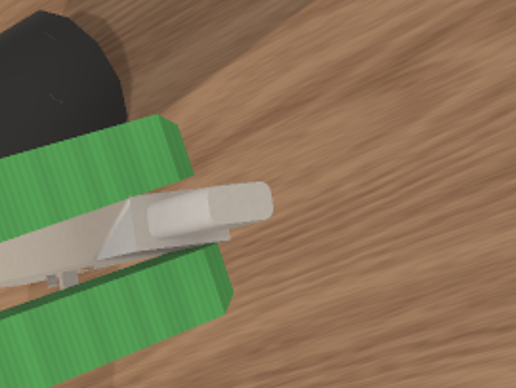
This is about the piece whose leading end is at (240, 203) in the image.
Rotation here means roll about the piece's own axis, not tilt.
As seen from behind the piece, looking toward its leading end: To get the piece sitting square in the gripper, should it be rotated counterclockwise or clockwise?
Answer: clockwise
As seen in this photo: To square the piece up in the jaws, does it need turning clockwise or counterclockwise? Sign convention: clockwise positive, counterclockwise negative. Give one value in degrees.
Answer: -12
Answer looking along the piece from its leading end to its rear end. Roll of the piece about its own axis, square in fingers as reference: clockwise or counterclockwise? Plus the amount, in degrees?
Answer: clockwise, 12°
